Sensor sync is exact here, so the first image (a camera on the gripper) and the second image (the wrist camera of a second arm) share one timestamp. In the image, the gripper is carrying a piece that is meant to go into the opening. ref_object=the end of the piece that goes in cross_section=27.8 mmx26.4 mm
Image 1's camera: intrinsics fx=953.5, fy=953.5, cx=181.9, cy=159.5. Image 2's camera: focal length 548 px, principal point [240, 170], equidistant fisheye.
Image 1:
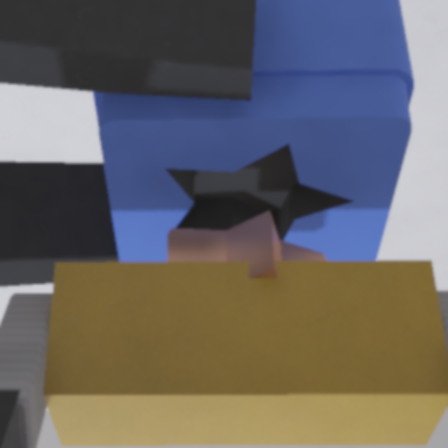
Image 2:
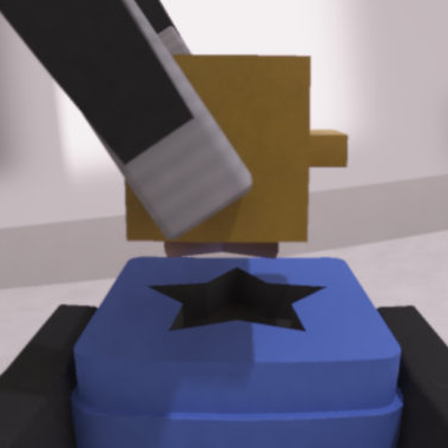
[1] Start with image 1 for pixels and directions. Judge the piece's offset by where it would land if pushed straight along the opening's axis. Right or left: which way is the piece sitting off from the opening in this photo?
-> left
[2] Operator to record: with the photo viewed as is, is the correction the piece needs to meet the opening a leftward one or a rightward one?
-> Rightward
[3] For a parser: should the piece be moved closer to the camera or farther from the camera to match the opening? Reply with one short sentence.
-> It should be moved farther from the camera.
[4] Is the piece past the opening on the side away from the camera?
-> No
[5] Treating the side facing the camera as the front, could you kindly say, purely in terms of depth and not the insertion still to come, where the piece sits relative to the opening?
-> In front of it
